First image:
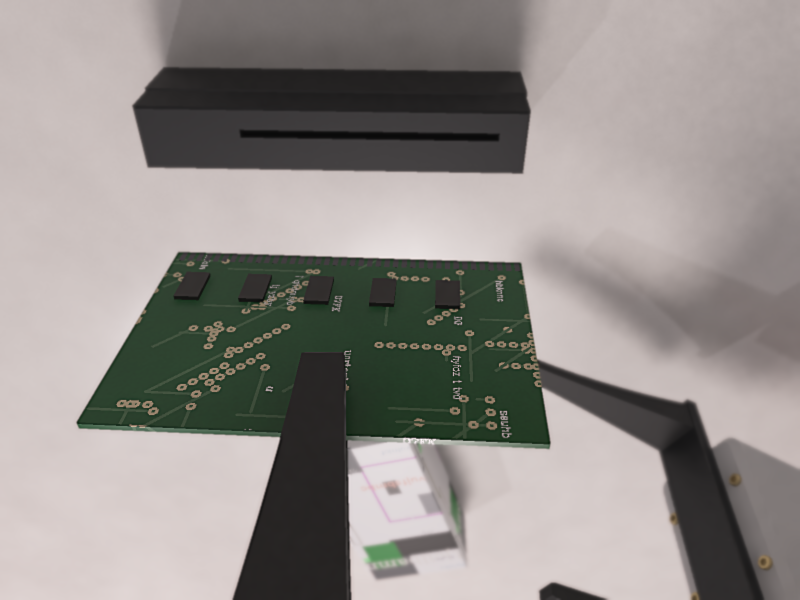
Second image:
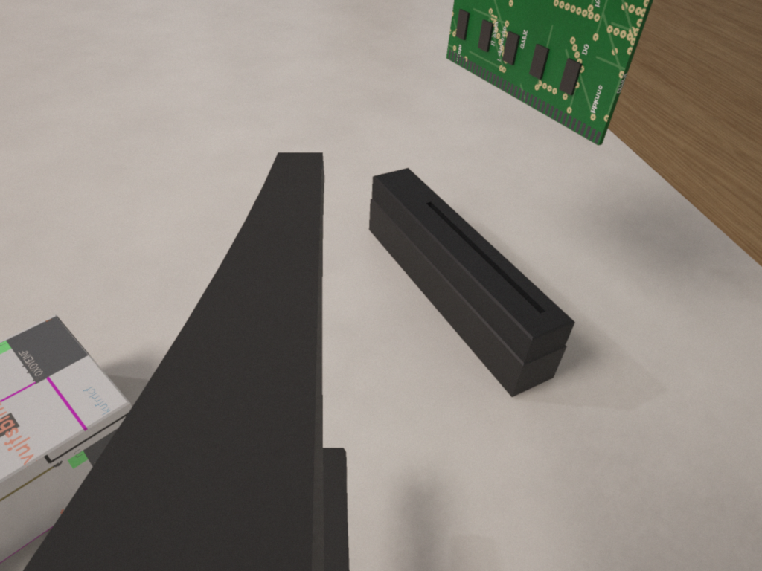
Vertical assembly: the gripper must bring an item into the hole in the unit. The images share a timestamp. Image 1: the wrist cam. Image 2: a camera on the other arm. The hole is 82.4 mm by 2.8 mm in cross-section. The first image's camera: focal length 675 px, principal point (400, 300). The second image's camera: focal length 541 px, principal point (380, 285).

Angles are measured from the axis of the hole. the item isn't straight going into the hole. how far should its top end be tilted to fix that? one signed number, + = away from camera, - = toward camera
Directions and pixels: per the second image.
-2°
